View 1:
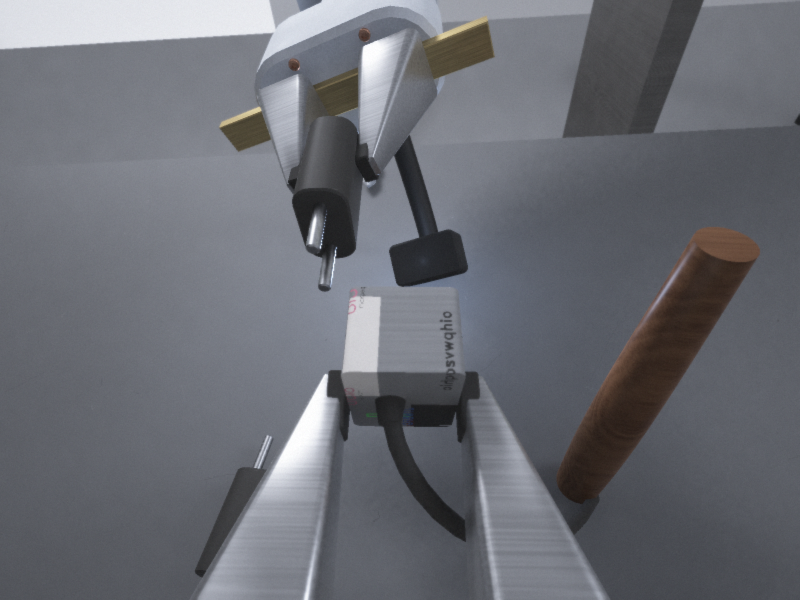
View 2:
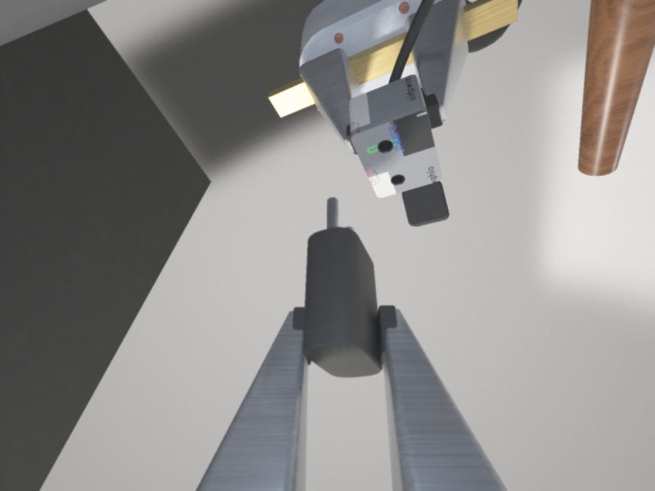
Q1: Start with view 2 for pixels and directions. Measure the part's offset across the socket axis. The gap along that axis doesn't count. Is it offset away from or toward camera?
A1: Away
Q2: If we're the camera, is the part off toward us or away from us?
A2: away from us
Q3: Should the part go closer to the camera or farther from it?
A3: Closer
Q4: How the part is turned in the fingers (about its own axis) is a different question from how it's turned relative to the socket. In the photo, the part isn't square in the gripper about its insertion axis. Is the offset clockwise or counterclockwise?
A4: Counterclockwise
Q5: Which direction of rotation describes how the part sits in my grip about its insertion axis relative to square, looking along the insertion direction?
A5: Counterclockwise
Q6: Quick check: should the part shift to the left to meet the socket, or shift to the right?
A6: It should shift to the right.
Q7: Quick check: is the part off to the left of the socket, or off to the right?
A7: It's off to the left.
